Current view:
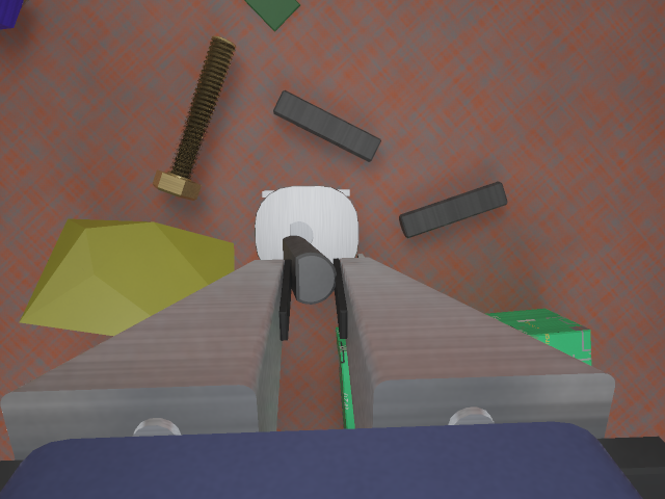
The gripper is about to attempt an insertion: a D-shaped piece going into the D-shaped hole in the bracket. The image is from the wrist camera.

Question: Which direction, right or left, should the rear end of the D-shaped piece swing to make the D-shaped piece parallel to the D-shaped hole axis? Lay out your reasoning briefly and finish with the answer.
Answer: Tip at (293, 253)
50 mm back along its center line: (310, 277)
If it were straight, that would be at (286, 276)
The difference has a component of 24.2 px right
At about 4.31 px/mm, that's 24.2 / 4.31 = 5.6 mm
Its rear end leans asin(5.6 / 50) = 6° that way, so its tip points left
Final answer: left
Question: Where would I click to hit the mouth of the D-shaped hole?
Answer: (299, 235)
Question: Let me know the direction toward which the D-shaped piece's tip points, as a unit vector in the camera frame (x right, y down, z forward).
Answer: [-0.15, -0.10, 0.98]
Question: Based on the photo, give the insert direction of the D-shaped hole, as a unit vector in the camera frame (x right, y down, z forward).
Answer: [-0.04, -0.10, 0.99]
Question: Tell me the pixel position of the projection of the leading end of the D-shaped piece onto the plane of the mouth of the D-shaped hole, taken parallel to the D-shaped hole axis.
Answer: (298, 238)
